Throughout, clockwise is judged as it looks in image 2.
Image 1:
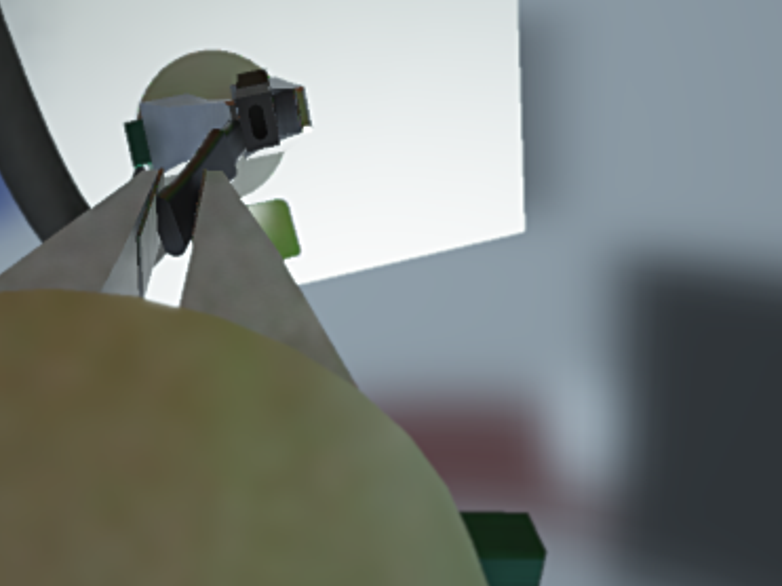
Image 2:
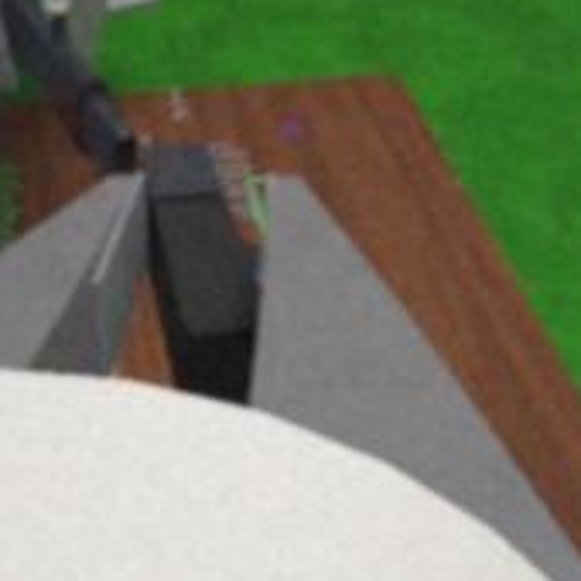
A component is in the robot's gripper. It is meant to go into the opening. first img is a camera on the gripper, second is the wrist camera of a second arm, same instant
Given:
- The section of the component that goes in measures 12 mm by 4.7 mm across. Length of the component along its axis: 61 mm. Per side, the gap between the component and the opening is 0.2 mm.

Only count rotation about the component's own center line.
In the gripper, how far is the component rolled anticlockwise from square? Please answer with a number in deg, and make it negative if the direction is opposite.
-17.9

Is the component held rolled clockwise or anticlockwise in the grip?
Clockwise
